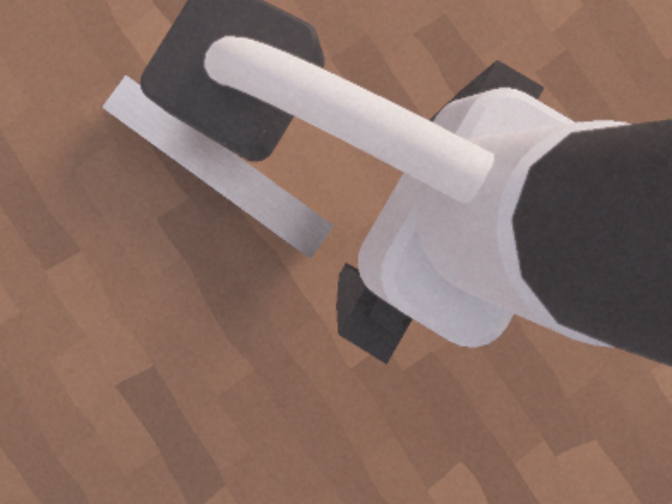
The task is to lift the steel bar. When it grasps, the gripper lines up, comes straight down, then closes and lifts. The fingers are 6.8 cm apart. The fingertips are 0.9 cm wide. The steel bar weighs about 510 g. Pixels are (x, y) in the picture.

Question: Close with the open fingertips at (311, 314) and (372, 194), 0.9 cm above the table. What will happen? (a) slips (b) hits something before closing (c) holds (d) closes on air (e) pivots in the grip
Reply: d
